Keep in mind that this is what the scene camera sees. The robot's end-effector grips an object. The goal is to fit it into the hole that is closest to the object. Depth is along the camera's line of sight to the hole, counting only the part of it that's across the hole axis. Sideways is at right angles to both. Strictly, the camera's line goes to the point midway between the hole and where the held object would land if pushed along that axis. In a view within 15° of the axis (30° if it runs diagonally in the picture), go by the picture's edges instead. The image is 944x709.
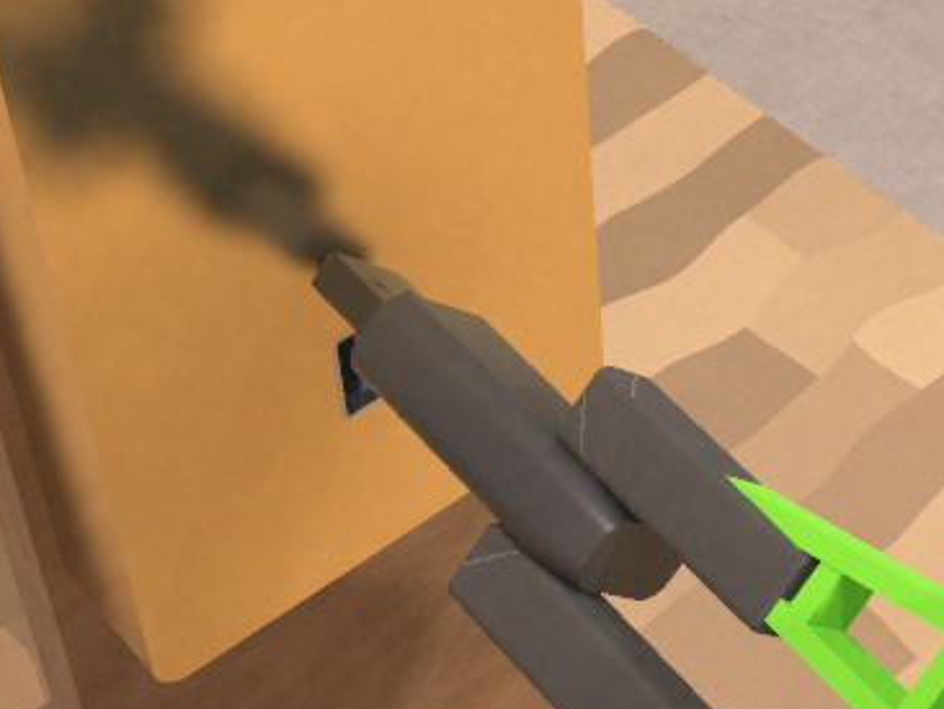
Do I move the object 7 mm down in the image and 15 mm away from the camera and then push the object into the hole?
No. Roll the object 42° clockwise, as seen from its rear end. Then make that move, and guide it straight in.
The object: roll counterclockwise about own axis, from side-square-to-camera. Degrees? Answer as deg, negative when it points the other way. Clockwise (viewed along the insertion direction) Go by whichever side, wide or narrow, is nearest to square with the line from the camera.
18
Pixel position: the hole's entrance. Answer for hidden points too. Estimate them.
[360, 369]
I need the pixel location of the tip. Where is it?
[355, 278]
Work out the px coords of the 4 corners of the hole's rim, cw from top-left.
[335, 344], [373, 321], [383, 394], [347, 417]
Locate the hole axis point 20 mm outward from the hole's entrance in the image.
[466, 473]
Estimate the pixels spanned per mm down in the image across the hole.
8.8
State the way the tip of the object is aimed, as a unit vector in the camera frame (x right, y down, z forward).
[-0.61, -0.52, 0.60]
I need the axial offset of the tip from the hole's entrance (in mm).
2 mm
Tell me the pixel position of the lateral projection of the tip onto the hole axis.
[370, 379]
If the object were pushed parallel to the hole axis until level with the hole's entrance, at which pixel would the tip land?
[344, 268]
